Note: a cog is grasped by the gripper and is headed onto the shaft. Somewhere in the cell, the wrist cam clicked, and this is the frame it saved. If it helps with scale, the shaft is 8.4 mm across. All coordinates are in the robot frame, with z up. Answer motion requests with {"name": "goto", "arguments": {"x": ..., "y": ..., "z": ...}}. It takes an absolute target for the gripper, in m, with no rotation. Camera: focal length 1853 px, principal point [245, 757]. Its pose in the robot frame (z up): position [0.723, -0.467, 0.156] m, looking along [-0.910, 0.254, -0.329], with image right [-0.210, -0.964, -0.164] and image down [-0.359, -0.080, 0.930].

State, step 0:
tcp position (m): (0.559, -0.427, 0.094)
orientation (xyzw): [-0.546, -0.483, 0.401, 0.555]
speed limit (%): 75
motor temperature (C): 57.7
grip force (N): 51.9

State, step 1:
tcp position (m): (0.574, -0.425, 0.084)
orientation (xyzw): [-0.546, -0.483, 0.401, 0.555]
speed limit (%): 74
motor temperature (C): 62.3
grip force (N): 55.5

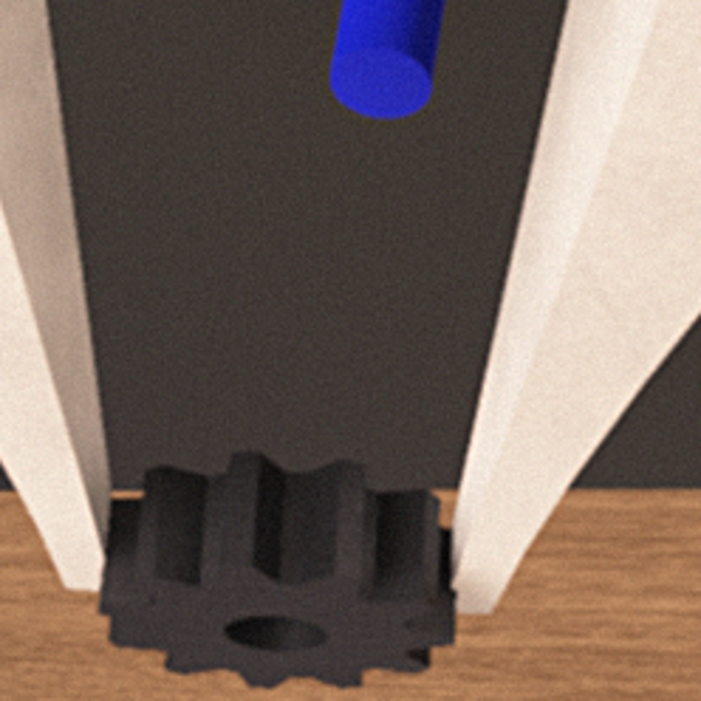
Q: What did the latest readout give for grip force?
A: 55.5 N
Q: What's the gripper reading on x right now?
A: 0.574
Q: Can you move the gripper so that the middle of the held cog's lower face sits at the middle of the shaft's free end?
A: {"name": "goto", "arguments": {"x": 0.596, "y": -0.433, "z": 0.054}}
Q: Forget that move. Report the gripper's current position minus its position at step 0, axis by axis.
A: (0.015, 0.002, -0.010)
